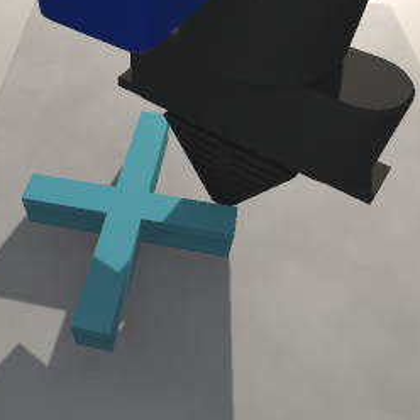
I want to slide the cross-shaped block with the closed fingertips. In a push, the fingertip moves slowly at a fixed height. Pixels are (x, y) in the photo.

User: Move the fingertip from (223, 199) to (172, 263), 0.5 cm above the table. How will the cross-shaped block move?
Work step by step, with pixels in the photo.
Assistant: In the photo, it goes mostly down.
The center of mass is at (128, 214). Projected to the push's height, it's at (129, 220).
The push's line passes right of the center of mass.
Pushing down, right of the center of mass, turns it clockwise.
Answer: It slides, and turns clockwise by about 30° (seen from above).
